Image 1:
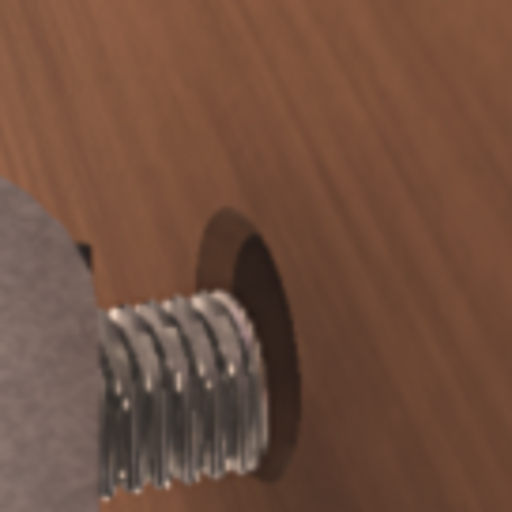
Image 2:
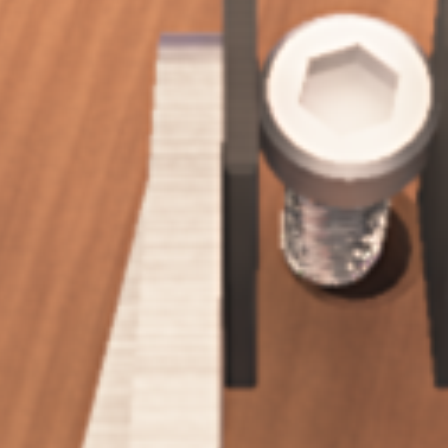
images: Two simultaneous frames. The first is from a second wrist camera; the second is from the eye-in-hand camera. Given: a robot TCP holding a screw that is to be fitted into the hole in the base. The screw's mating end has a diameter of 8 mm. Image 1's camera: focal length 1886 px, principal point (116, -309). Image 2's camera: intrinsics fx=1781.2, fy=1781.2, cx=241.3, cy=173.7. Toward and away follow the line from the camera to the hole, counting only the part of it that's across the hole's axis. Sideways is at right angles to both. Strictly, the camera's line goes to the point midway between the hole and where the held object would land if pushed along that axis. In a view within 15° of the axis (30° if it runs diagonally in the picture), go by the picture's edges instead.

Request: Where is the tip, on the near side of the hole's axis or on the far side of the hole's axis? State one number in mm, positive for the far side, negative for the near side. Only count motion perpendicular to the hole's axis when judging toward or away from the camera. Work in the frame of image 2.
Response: -0.4
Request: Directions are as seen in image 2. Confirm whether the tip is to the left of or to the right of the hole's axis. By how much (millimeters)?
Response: 1.9 mm left
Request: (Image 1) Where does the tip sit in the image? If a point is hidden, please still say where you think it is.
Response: (237, 379)
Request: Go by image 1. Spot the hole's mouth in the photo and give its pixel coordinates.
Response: (244, 342)
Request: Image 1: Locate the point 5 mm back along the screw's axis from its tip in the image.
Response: (133, 396)
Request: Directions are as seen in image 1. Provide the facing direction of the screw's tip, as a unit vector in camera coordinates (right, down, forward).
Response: [0.94, -0.03, 0.33]
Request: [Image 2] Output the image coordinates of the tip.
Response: (331, 240)
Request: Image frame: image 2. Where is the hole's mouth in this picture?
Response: (355, 240)
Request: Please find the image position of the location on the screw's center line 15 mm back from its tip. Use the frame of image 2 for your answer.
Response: (340, 160)
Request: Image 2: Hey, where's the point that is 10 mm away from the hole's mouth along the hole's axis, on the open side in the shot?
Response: (363, 188)
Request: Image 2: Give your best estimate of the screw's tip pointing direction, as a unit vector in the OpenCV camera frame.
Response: [0.00, 0.42, 0.91]
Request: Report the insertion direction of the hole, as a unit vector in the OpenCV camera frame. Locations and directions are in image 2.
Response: [0.00, 0.42, 0.91]
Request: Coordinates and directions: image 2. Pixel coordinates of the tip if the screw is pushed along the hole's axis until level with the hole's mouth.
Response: (331, 241)
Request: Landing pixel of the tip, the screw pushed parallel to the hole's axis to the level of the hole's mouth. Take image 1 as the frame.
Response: (240, 378)
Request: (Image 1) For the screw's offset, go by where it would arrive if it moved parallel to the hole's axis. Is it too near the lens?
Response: No
